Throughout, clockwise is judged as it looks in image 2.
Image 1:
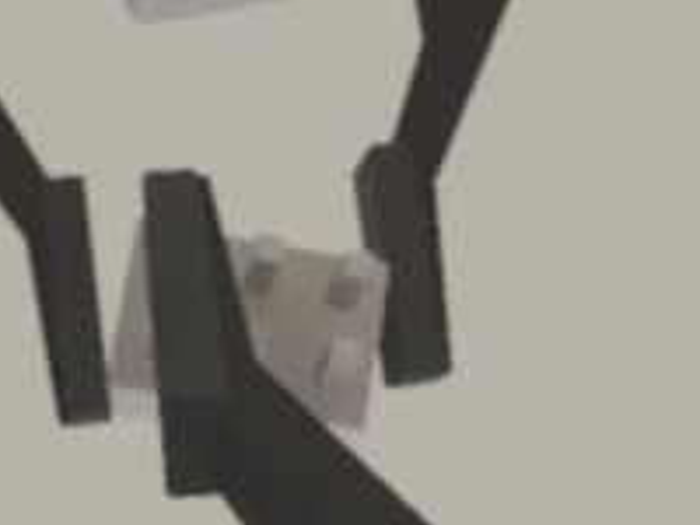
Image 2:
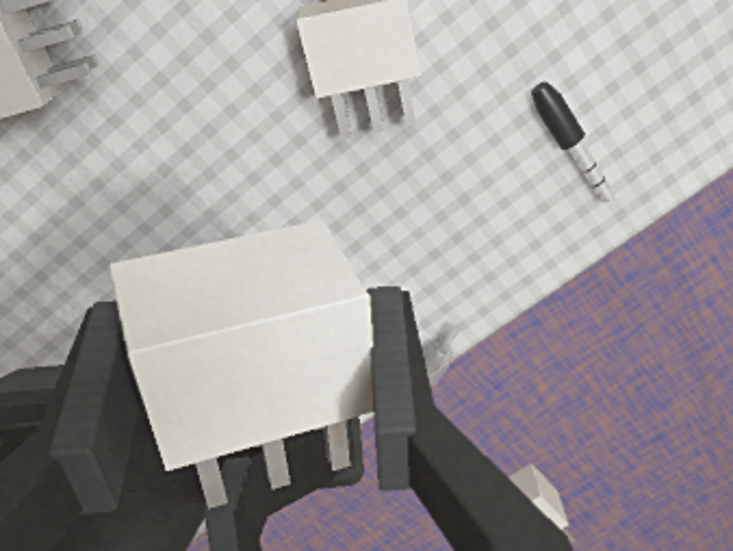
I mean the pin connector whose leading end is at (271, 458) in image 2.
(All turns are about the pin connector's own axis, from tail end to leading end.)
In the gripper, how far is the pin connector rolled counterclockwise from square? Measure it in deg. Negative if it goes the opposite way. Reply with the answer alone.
17
